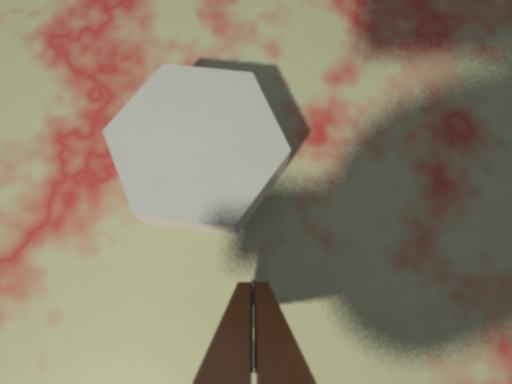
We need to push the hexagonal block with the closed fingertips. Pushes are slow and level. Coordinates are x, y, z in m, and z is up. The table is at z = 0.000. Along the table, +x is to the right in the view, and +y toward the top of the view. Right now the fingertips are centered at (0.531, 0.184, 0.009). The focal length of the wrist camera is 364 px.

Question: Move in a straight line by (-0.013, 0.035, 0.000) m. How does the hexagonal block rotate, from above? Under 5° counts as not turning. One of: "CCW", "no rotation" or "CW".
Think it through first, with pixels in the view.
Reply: The push goes from (253, 299) to (217, 196).
In the view, it goes mostly up.
The center of mass is at (200, 151).
The push's line passes through the center of mass.
Pushing up, through the center of mass, slides it with almost no turn.
Answer: no rotation
